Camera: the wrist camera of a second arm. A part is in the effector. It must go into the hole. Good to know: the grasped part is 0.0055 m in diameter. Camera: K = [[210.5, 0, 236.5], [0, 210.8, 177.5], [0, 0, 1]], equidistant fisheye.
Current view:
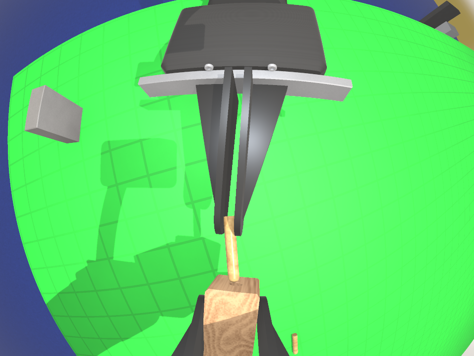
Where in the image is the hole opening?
(236, 284)

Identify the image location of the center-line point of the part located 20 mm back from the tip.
(230, 242)

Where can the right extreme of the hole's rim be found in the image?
(242, 284)

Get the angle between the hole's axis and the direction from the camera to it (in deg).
72

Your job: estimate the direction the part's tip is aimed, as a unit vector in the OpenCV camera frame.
[0.08, 0.98, -0.19]

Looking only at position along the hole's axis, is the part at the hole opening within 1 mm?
Yes

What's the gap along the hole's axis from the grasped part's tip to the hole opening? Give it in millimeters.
1 mm

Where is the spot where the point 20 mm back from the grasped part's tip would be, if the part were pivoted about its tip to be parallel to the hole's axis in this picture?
(237, 242)

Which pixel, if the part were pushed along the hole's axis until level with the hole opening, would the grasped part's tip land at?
(234, 283)

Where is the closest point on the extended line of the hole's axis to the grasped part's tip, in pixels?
(236, 282)

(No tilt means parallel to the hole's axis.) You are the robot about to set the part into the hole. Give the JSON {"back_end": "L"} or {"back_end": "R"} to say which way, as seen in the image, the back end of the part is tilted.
{"back_end": "L"}
